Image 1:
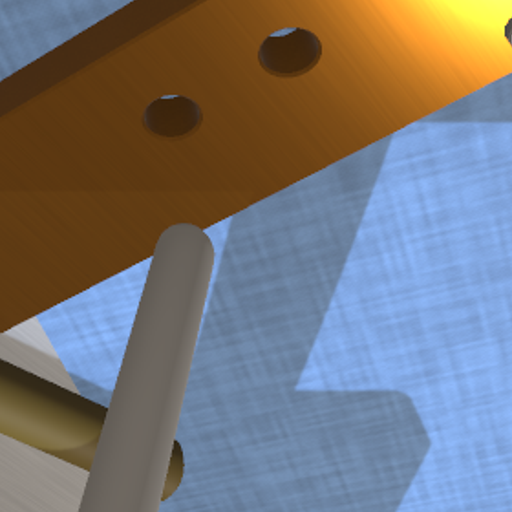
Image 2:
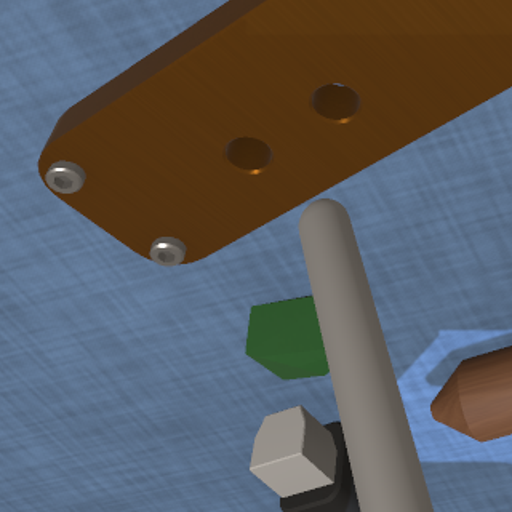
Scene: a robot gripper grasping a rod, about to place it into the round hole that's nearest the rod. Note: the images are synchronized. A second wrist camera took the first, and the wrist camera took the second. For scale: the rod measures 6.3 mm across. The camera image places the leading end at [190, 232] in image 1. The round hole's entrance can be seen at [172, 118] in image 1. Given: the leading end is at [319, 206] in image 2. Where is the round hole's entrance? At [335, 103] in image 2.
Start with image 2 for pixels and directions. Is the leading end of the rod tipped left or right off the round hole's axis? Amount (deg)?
Left, 18 degrees
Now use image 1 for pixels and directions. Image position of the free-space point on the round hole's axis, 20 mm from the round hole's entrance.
[191, 248]
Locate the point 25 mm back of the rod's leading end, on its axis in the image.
[134, 447]
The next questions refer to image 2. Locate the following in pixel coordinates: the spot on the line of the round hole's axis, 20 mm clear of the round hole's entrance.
[319, 219]
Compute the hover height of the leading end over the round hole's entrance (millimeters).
17.9 mm
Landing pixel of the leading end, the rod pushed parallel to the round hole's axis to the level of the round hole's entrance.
[334, 103]
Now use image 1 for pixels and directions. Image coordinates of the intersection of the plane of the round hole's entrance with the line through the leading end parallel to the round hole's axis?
[173, 118]
